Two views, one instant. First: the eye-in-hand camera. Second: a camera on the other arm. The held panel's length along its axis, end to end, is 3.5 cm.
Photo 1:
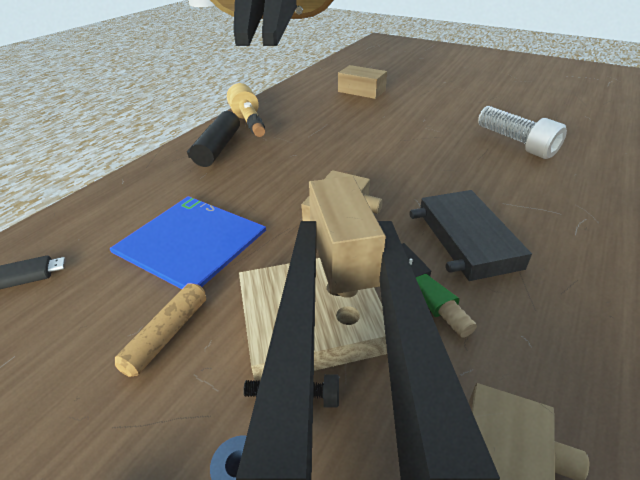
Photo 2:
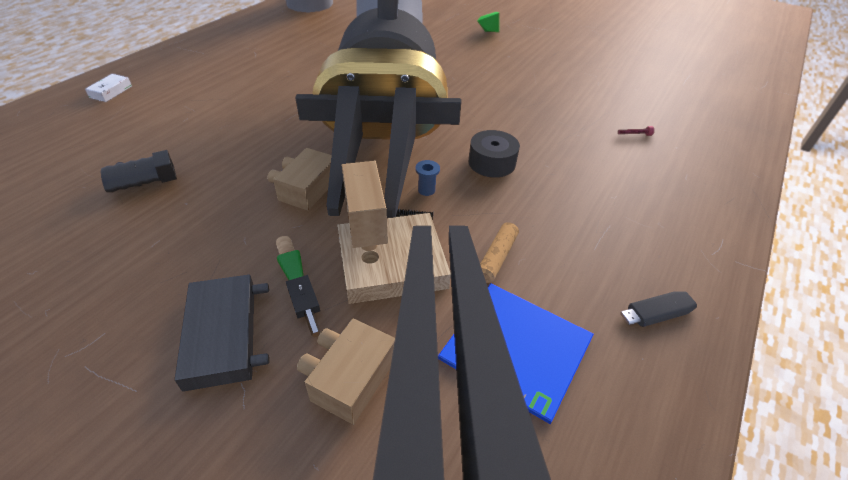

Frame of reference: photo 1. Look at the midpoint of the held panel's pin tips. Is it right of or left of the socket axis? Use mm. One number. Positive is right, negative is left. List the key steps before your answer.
Leading end at (341, 276), socket at (342, 301)
Gap along the axis ≈ 12.0 mm
Pushed straight in, it lands at (341, 296)
Its miss has a component of 1.3 px left
Scale that way ≈ 2.34 px/mm
Offset = 1.3 / 2.34 = 0.6 mm
Final answer: -0.6

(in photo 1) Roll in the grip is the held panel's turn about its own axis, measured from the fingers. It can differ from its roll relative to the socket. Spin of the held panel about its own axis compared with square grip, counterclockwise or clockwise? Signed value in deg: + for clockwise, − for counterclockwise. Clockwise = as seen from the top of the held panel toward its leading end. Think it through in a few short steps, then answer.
Across its leading end, its midline runs from (331, 277) to (351, 274)
Square in the fingers, that would run from (331, 276) to (352, 276)
So it's rolled about 13° counterclockwise
Final answer: -13

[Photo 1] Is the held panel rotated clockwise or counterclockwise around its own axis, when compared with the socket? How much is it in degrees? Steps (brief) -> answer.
Across its leading end, its midline runs from (331, 277) to (351, 274)
Matched to the socket, that would run from (331, 278) to (351, 274)
So it's rolled about 1° clockwise
Final answer: clockwise, 1°

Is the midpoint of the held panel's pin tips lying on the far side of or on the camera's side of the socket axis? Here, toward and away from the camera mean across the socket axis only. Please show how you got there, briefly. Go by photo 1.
Photo 1: leading end at (341, 276), socket at (342, 301)
Photo 2: leading end at (367, 235), socket at (368, 246)
Let g be the gap along the axis, d the offset away from photo 1's camera, and s the offset to the right in photo 1
s ≈ -0.5 mm
In photo 1 it looks 10.1 mm out along the axis: 0.67 g + 0.75 d = 10.1
In photo 2 it looks 6.3 mm out along the axis: 0.7 g - 0.7 d + 0.14 s = 6.3
Solving: g = 11.9 mm, d = 2.8 mm
Final answer: far side
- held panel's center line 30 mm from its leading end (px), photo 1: (343, 217)
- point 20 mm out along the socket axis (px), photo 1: (343, 266)
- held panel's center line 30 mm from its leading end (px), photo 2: (363, 193)
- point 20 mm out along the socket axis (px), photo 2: (366, 221)
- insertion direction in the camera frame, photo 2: [-0.02, 0.70, 0.72]
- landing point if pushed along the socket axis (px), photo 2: (368, 250)
